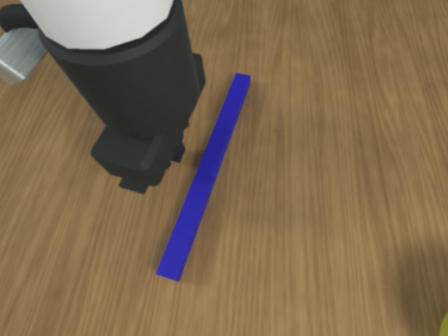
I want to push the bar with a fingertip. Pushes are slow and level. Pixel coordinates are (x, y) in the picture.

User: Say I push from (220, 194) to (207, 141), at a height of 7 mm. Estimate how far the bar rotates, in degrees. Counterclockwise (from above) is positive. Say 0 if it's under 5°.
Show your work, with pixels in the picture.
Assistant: In the picture, it goes mostly up.
The center of mass is at (211, 161).
The push's line passes through the center of mass.
Pushing up, through the center of mass, slides it with almost no turn.
Answer: 0
